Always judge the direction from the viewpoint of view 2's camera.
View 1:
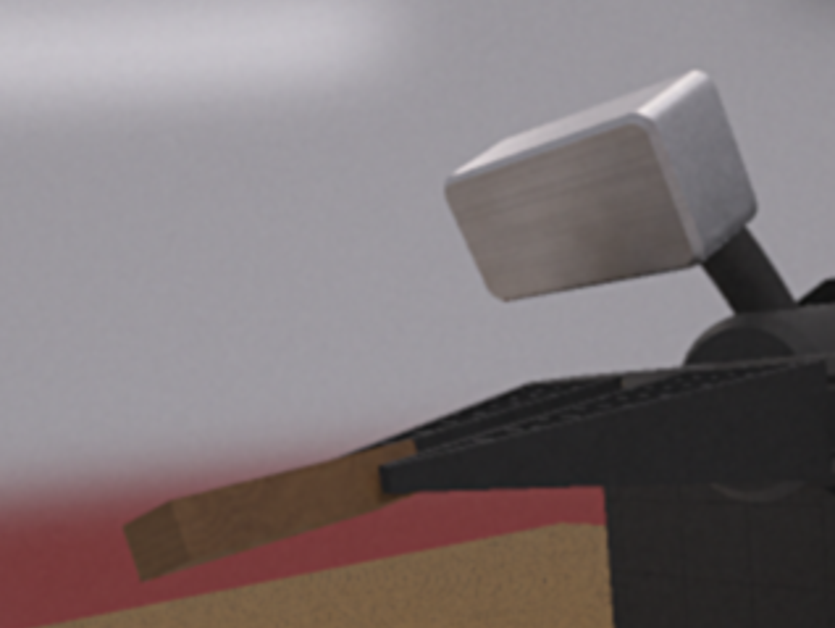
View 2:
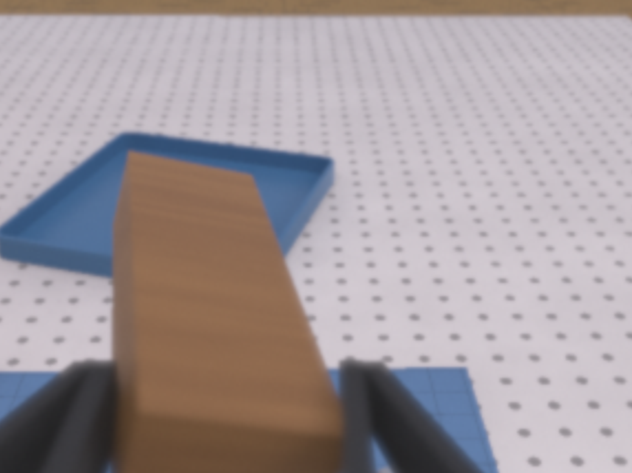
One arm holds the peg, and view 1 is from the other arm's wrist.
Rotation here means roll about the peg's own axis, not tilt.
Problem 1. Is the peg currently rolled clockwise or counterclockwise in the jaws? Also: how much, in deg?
clockwise, 16 degrees
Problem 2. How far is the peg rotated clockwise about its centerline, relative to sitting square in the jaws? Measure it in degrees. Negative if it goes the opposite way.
16
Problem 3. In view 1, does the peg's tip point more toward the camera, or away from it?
toward
